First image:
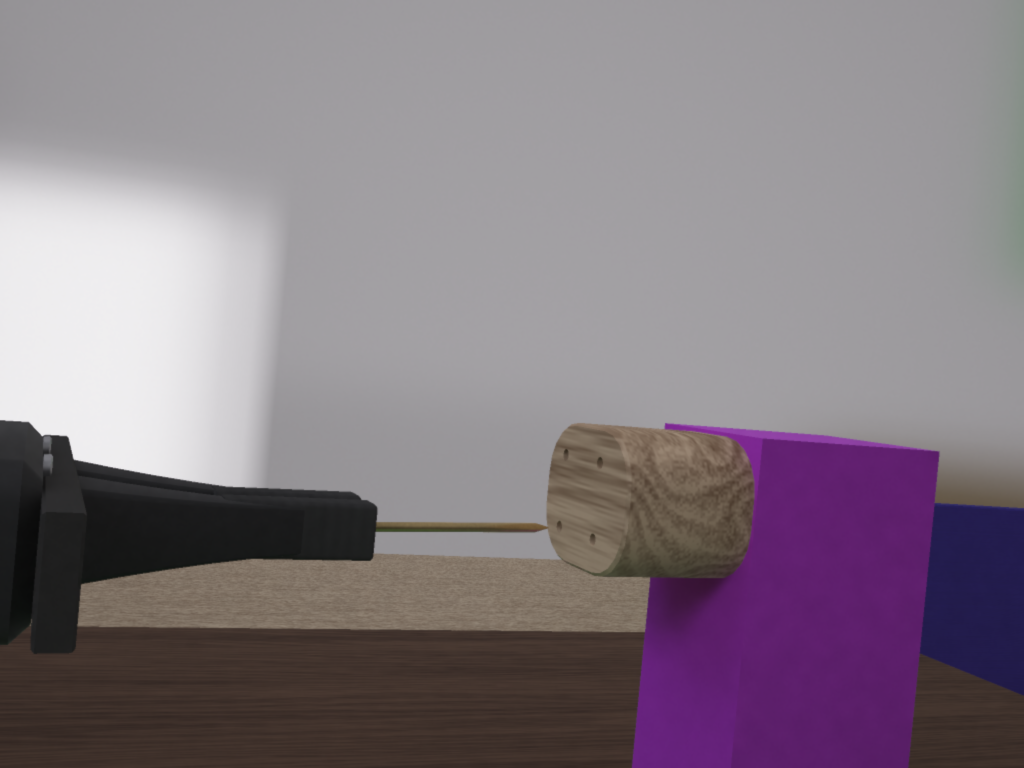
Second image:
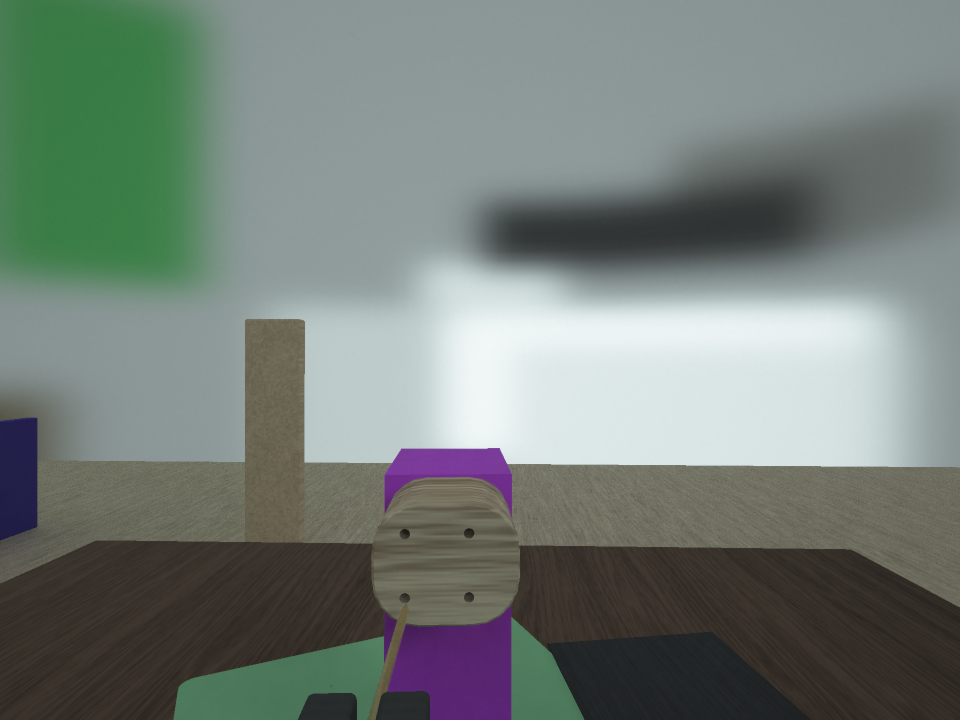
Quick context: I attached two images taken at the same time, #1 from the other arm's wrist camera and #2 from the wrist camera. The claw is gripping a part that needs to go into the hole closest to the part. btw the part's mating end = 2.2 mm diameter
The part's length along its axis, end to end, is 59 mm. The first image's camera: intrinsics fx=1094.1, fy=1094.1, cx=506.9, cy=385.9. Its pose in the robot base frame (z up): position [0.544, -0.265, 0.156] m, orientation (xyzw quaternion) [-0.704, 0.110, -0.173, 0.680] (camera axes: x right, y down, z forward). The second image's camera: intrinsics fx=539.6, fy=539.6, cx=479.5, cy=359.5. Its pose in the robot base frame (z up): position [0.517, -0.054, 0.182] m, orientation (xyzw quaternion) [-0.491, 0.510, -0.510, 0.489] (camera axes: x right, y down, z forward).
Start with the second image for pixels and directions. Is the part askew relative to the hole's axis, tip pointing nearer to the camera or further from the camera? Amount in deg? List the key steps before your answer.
If it were straight, the part would be seen about 25° from end-on
It's seen about 27° from end-on
Its tail end leans 27 - 25 = 2° further from the camera, so its tip points nearer to the camera
Answer: 2 degrees nearer

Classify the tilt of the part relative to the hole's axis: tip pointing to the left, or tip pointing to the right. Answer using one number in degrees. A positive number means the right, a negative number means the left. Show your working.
Tip at (406, 604)
30 mm back along its center line: (385, 679)
If it were straight, that would be at (391, 674)
The difference has a component of 5.3 px to the left
At about 5.11 px/mm, that's 5.3 / 5.11 = 1.0 mm
Its tail end leans asin(1.0 / 30) = 2° that way, so its tip points to the right
Answer: 2
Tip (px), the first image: (548, 527)
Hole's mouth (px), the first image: (559, 526)
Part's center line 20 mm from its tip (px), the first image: (465, 527)
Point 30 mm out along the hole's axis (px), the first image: (436, 522)
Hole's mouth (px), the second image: (404, 598)
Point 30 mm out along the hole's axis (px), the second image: (389, 664)
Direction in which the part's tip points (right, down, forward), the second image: [0.00, -0.03, 1.00]
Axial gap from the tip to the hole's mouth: 3.2 mm
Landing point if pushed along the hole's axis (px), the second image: (407, 599)
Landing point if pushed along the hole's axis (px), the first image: (560, 528)
